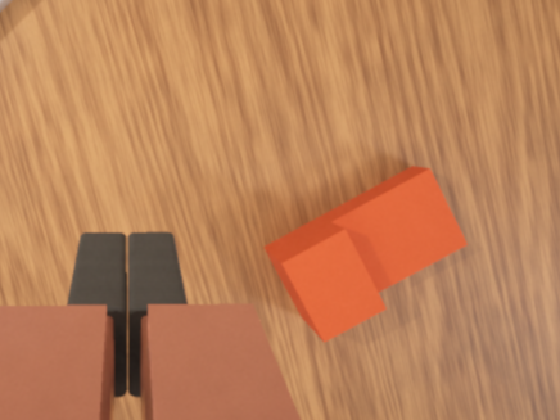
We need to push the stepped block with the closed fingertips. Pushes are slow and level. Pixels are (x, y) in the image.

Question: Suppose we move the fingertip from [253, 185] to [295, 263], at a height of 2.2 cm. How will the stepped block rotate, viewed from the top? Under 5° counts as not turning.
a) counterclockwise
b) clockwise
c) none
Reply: a
